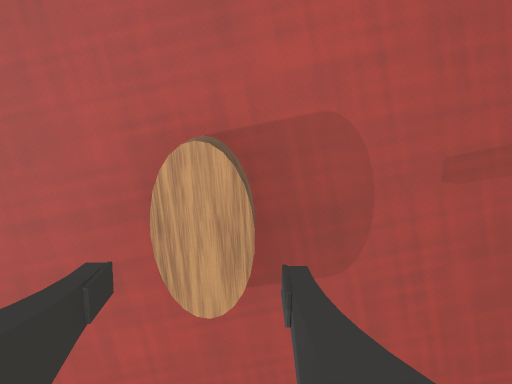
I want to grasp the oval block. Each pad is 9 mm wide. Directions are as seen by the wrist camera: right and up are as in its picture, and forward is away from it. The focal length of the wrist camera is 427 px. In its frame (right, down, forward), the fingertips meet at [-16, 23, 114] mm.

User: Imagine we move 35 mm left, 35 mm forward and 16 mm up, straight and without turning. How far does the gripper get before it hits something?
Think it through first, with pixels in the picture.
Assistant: Path of the gripper's tip: [197, 278] to [112, 212]
Height above the table: 54 mm to 16 mm
After 44 mm, a finger hits the oval block at [189, 233].
Answer: About 44 mm

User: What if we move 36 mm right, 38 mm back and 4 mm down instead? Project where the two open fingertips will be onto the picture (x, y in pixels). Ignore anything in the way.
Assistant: [245, 341] and [497, 345]

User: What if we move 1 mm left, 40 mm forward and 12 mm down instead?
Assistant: [148, 286] and [273, 289]
